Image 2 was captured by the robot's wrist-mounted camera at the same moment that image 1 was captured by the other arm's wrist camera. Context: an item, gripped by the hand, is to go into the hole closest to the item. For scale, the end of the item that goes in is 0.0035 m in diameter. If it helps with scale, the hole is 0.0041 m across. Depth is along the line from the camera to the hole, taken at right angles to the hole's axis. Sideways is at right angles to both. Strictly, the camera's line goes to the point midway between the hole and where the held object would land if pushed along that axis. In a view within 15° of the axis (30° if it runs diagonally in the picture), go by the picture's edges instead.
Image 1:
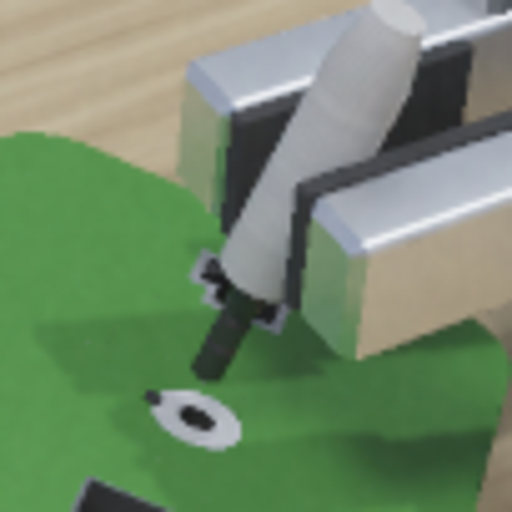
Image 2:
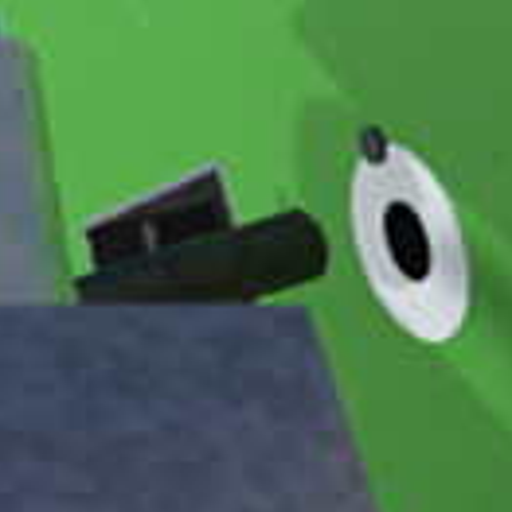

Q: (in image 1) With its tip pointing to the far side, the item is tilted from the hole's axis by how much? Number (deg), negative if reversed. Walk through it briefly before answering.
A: Tip at [204, 375]
30 mm back along its center line: [326, 150]
If it were straight, that would be at [309, 132]
The difference has a component of 8.5 px to the near side
At about 4.55 px/mm, that's 8.5 / 4.55 = 1.9 mm
Its back end leans asin(1.9 / 30) = 4° that way, so its tip points to the far side
Answer: +4
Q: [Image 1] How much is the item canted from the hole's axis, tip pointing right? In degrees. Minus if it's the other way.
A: -4
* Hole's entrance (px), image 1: [196, 418]
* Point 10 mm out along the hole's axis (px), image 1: [230, 341]
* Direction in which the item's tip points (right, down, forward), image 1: [-0.47, 0.73, 0.50]
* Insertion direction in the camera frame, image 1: [-0.41, 0.79, 0.45]
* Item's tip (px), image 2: [316, 240]
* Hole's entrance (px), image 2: [407, 240]
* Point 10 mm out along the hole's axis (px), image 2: [231, 281]
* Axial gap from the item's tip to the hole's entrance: 5.0 mm
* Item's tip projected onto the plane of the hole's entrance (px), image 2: [403, 220]
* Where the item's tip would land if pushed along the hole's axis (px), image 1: [188, 414]
